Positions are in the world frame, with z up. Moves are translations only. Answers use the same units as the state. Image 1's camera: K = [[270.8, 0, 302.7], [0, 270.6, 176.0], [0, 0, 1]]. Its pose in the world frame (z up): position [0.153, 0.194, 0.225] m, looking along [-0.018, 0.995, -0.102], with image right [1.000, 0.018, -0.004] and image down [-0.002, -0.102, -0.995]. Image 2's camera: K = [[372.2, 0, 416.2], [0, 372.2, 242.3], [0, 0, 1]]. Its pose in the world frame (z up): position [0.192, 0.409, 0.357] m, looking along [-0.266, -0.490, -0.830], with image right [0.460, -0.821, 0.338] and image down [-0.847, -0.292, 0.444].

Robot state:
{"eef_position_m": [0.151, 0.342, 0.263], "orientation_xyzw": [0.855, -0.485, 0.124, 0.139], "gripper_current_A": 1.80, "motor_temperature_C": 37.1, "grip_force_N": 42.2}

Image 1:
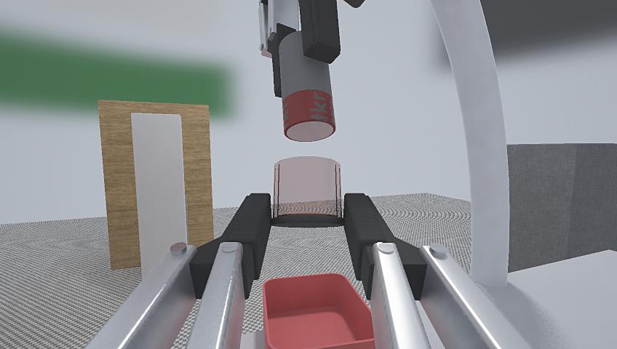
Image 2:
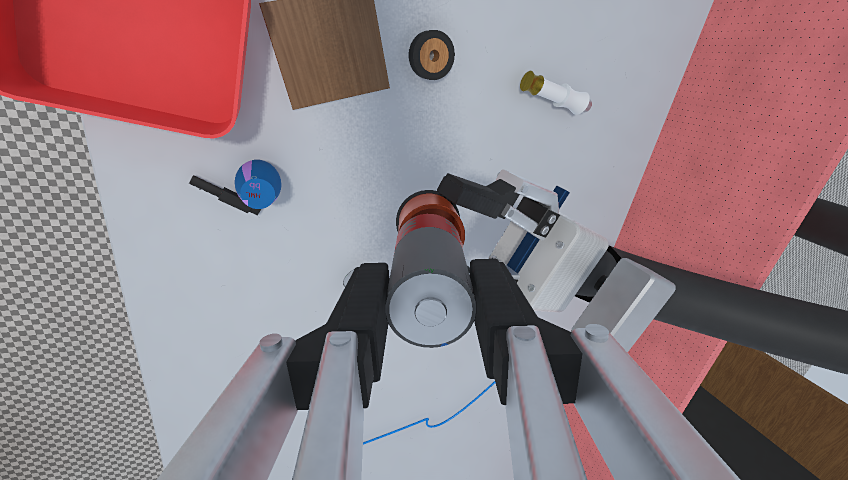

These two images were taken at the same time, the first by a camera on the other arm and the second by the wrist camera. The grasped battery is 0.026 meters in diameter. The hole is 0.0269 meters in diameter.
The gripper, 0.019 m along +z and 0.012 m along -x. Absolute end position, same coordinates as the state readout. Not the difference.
[0.139, 0.342, 0.282]
